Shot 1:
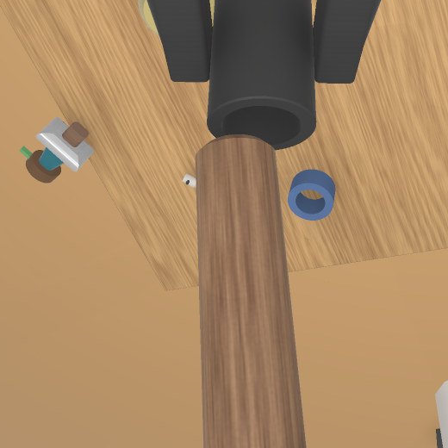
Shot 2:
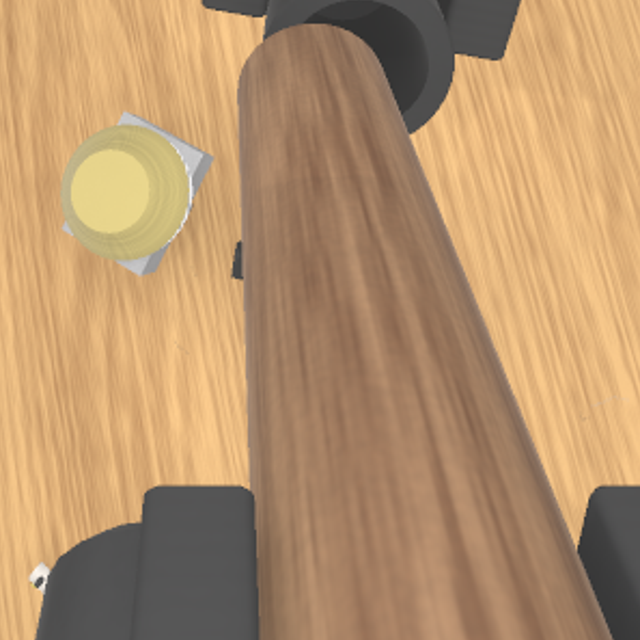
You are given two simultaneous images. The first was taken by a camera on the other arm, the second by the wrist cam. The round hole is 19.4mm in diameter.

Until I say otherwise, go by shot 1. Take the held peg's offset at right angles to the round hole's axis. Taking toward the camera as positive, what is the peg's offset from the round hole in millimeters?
-1.7 mm
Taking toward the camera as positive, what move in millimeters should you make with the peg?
1.7 mm
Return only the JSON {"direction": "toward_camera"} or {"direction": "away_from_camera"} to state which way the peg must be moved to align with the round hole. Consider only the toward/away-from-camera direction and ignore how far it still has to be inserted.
{"direction": "toward_camera"}
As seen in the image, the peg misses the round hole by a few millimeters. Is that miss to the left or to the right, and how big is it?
To the left, 6.2 mm
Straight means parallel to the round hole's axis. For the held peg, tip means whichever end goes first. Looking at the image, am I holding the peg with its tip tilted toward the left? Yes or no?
Yes
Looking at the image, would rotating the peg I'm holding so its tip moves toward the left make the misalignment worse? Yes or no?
Yes
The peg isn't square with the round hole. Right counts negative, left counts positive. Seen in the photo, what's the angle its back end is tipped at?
-5°
